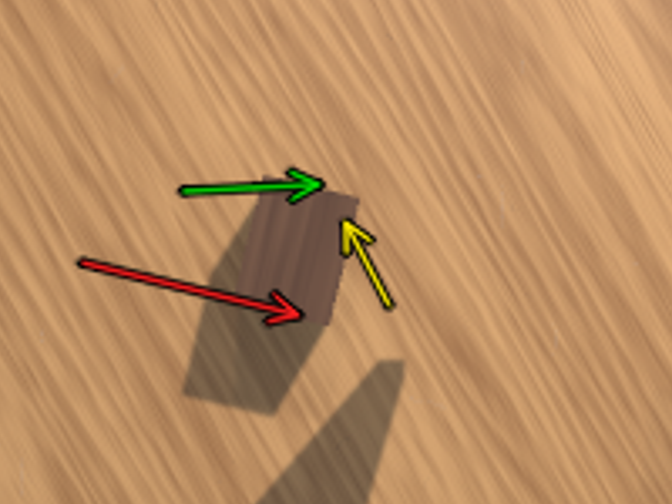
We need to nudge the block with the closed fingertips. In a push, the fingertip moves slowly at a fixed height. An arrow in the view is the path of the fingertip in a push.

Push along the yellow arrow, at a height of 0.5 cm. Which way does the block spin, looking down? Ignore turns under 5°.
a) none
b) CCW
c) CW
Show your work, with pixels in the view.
The push goes from (389, 305) to (345, 223).
In the view, it goes mostly up.
The center of mass is at (296, 252).
The push's line passes right of the center of mass.
Pushing up, right of the center of mass, turns it counterclockwise.
Answer: b
